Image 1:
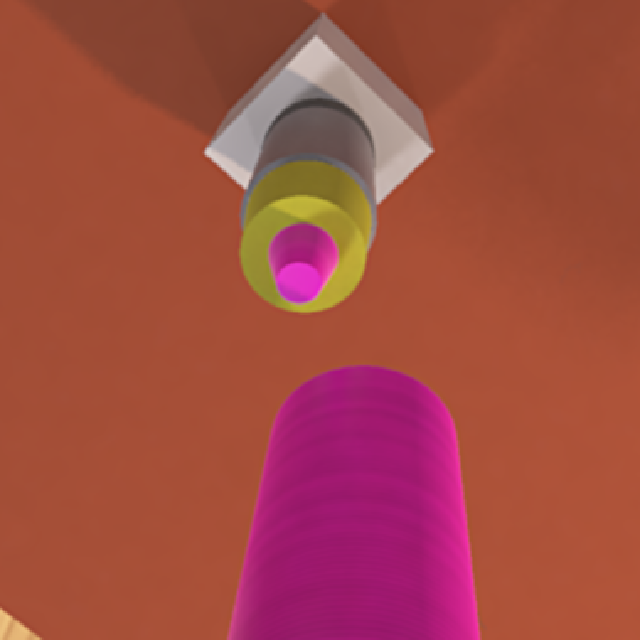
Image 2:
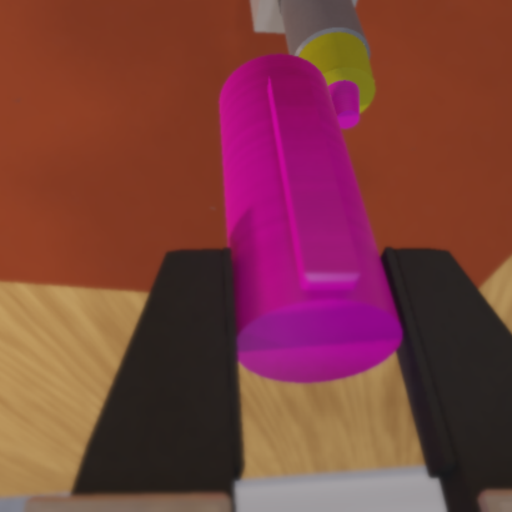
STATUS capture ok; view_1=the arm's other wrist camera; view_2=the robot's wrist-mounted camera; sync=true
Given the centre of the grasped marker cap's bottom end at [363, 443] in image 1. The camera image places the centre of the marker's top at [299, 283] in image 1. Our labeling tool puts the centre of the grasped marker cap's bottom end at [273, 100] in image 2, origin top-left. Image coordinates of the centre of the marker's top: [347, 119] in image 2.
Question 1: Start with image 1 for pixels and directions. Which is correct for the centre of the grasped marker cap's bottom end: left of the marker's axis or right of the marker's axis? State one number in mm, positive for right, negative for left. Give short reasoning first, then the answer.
Leading end at [363, 443], marker at [299, 283]
Gap along the axis ≈ 4.1 mm
Pushed straight on, it lands at [363, 420]
Its miss has a component of 72.1 px right
Scale that way ≈ 10.12 px/mm
Offset = 72.1 / 10.12 = 7.1 mm
Answer: 7.1
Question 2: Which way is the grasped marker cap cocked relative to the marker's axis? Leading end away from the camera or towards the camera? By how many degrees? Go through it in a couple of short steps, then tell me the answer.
Leading end at [363, 443]
20 mm back along its center line: [356, 603]
If it were straight, that would be at [365, 595]
The difference has a component of 7.8 px away from the camera
At about 10.24 px/mm, that's 7.8 / 10.24 = 0.8 mm
Its rear end leans asin(0.8 / 20) = 2° that way, so its leading end points towards the camera
Answer: towards, 2 deg
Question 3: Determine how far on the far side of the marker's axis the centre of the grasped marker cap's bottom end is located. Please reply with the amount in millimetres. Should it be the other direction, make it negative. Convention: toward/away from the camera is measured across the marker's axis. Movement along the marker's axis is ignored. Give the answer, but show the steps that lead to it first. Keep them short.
Image 1: leading end at [363, 443], marker at [299, 283]
Image 2: leading end at [273, 100], marker at [347, 119]
Let g be the gap along the axis, d the offset away from image 1's camera, and s the offset to the right in image 1
s ≈ 7.1 mm
In image 1 it looks 14.5 mm out along the axis: 0.41 g + 0.91 d - 0.09 s = 14.5
In image 2 it looks -6.6 mm out along the axis: 0.68 g - 0.71 d + 0.18 s = -6.6
Solving: g = 3.9 mm, d = 14.9 mm
Answer: 14.9
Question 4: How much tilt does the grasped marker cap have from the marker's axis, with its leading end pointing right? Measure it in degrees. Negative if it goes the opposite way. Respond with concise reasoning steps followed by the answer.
Leading end at [363, 443]
20 mm back along its center line: [356, 603]
If it were straight, that would be at [365, 595]
The difference has a component of 8.4 px left
At about 13.04 px/mm, that's 8.4 / 13.04 = 0.6 mm
Its rear end leans asin(0.6 / 20) = 2° that way, so its leading end points right
Answer: 2
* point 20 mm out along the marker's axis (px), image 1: [281, 394]
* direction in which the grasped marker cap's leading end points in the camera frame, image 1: [0.00, -0.39, 0.92]
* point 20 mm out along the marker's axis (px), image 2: [370, 202]
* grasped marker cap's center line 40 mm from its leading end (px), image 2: [309, 305]
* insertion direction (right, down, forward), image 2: [0.00, -0.75, 0.66]
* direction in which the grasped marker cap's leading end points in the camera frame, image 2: [-0.01, -0.72, 0.70]
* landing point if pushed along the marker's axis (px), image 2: [271, 85]
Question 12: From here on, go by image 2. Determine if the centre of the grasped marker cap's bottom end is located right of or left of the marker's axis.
left
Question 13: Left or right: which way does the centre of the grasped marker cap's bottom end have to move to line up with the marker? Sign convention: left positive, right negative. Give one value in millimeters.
-11.5
